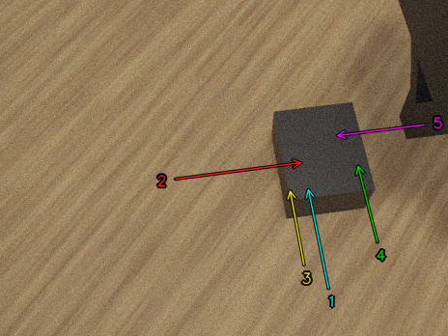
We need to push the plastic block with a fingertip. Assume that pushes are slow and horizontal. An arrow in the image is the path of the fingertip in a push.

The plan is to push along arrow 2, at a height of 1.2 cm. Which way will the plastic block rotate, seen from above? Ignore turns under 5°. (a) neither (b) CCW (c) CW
a
